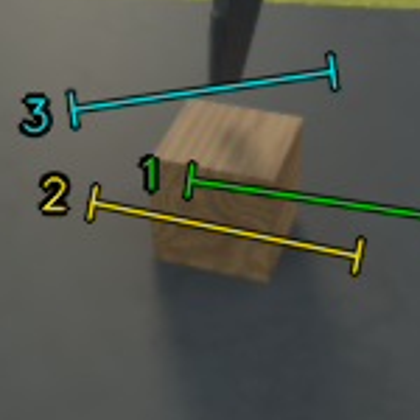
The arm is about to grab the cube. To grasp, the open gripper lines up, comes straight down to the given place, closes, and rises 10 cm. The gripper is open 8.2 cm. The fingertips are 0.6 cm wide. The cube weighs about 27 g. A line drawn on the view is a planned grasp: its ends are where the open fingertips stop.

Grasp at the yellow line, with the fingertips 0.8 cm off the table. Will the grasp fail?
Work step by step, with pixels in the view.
Open fingertips: (92, 202) and (357, 256)
Way in: clear.
The fingers overlap it by 2.7 cm from their tips.
Width at the pads: 3.4 cm
Once gripped, the pads press on it head-on.
Weight: about 27 g
Center of mass: (227, 187), 0.8 cm horizontally from the middle of where it's gripped
The pads can hold that.
Answer: No
